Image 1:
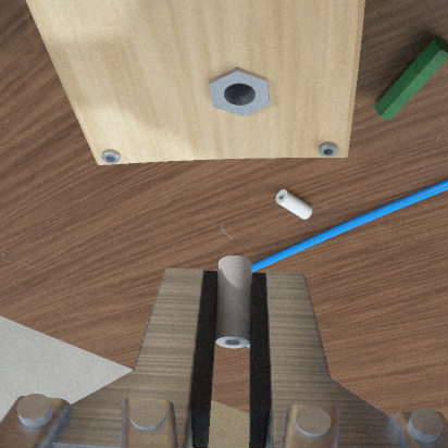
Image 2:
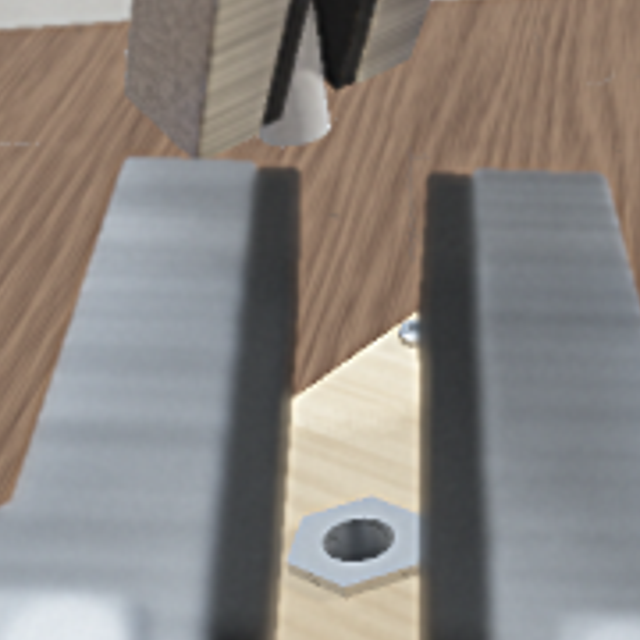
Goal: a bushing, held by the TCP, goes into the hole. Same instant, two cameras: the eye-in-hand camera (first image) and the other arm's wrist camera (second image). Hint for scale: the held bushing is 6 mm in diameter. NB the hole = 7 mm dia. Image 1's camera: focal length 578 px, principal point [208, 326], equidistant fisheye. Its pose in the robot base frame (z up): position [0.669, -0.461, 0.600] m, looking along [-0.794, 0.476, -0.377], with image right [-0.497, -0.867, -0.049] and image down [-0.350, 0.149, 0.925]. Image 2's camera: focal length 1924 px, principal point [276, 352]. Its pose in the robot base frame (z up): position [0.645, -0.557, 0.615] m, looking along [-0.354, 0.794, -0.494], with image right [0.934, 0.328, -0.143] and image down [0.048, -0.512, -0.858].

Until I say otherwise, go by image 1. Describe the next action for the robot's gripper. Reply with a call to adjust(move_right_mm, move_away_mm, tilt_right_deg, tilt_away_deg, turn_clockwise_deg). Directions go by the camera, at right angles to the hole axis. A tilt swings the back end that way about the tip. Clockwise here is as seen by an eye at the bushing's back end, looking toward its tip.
adjust(0.0, -0.2, 0, 0, 0)
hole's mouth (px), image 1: [239, 94]
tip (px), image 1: [235, 263]
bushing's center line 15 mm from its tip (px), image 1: [232, 341]
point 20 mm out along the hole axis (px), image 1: [237, 164]
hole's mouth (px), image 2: [358, 539]
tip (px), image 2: [294, 131]
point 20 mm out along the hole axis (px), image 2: [331, 360]
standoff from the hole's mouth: 42.6 mm
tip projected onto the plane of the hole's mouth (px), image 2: [356, 539]
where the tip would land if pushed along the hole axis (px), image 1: [239, 95]
